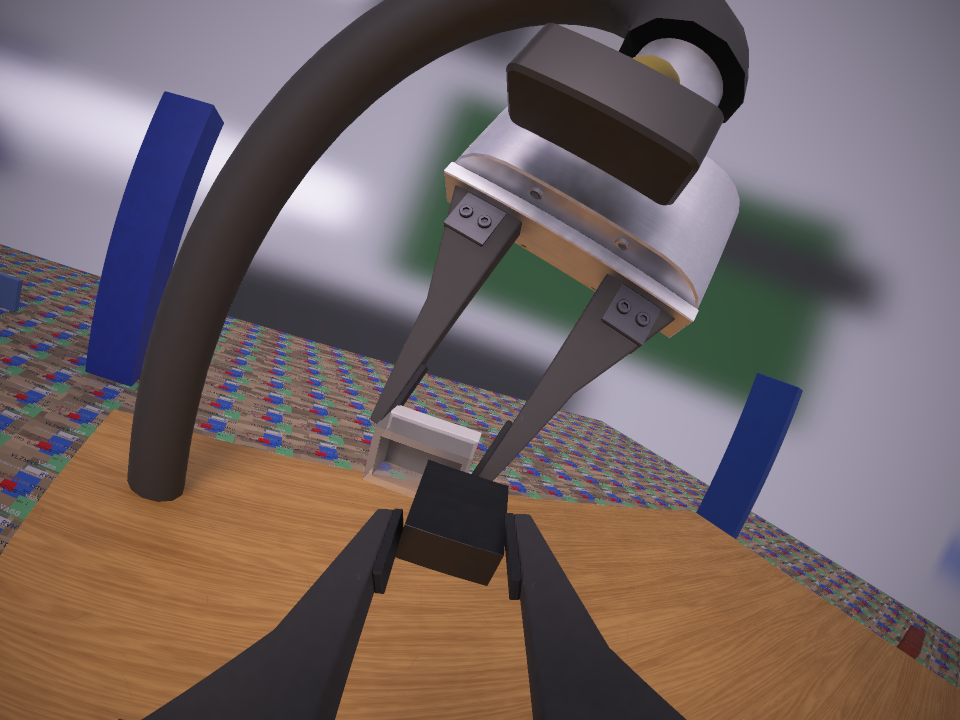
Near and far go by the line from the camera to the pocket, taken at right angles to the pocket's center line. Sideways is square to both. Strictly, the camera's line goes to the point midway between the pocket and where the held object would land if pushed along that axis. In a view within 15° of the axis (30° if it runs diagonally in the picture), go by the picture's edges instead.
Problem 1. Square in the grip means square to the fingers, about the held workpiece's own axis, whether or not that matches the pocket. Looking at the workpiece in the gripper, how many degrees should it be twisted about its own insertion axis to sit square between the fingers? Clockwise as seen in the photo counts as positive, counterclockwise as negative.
-17.1°
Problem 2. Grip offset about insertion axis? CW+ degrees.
+17.1°
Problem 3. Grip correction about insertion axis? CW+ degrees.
-17.1°
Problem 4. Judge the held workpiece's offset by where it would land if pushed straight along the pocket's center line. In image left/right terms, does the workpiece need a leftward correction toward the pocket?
Yes
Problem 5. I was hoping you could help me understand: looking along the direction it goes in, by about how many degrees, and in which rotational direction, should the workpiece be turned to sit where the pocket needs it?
2.5° counterclockwise
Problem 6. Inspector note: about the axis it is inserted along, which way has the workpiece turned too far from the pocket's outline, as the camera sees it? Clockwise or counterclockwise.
clockwise
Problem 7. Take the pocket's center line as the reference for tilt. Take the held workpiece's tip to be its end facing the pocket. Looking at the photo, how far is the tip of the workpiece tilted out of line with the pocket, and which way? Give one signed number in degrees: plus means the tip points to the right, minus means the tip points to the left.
-5.0°
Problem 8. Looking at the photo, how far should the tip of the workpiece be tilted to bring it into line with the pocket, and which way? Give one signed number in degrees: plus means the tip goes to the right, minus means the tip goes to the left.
5.0°
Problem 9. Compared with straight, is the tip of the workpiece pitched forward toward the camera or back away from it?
The tip is pitched forward toward the camera.
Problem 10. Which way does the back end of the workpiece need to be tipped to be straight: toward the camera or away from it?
The back end needs to be tipped toward the camera.
